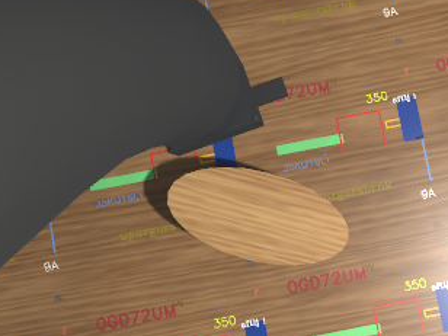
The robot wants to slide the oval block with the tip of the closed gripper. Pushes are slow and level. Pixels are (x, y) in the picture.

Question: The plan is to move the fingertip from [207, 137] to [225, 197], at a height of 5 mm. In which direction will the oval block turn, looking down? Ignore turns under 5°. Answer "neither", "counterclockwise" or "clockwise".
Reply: counterclockwise
